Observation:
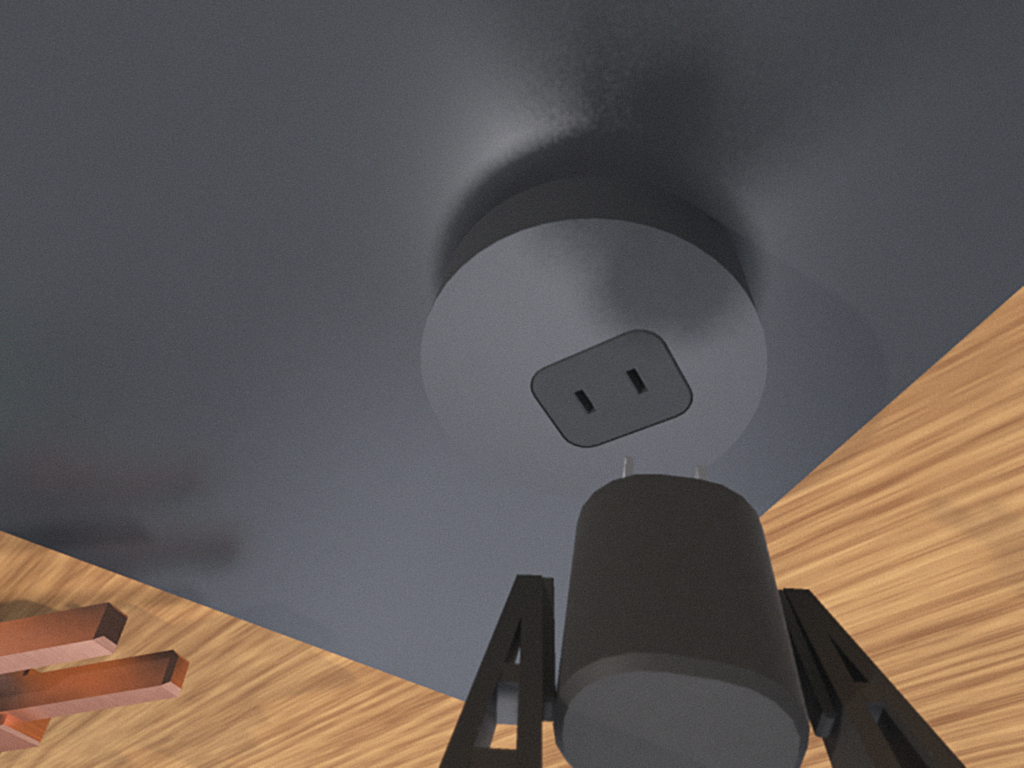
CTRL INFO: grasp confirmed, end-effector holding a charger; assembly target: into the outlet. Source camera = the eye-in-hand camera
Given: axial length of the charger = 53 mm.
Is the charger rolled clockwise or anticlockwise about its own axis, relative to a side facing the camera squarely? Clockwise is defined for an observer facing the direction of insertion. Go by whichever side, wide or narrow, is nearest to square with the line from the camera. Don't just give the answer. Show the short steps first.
Across its tip, its midline runs from (623,469) to (702,478)
Square to the camera, that would run from (623,474) to (703,472)
So it's rolled about 10° clockwise
=> clockwise

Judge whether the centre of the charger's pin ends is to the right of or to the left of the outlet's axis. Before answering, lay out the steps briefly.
Tip at (662,473), outlet at (610,392)
Gap along the axis ≈ 29.7 mm
Pushed straight in, it lands at (654,377)
Its miss has a component of 43.9 px to the right
Scale that way ≈ 4.64 px/mm
Offset = 43.9 / 4.64 = 9.5 mm
=> right

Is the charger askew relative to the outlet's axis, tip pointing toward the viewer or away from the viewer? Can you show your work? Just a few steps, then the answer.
Tip at (662,473)
50 mm back along its center line: (675,720)
If it were straight, that would be at (688,755)
The difference has a component of 30.1 px toward the viewer
At about 4.14 px/mm, that's 30.1 / 4.14 = 7.3 mm
Its tail end leans asin(7.3 / 50) = 8° that way, so its tip points away from the viewer
=> away

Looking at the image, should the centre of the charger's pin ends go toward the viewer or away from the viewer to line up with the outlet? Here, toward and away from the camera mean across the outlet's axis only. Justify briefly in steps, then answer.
Tip at (662,473), outlet at (610,392)
Gap along the axis ≈ 29.7 mm
Pushed straight in, it lands at (654,377)
Its miss has a component of 13.2 px toward the viewer
Scale that way ≈ 3.66 px/mm
Offset = 13.2 / 3.66 = 3.6 mm
=> away

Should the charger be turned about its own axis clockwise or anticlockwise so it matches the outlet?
anticlockwise

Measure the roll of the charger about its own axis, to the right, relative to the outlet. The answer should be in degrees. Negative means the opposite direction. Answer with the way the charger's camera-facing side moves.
32
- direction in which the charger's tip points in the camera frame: [0.16, -0.47, 0.87]
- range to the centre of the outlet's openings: 15.4 cm
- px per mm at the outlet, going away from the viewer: 3.6
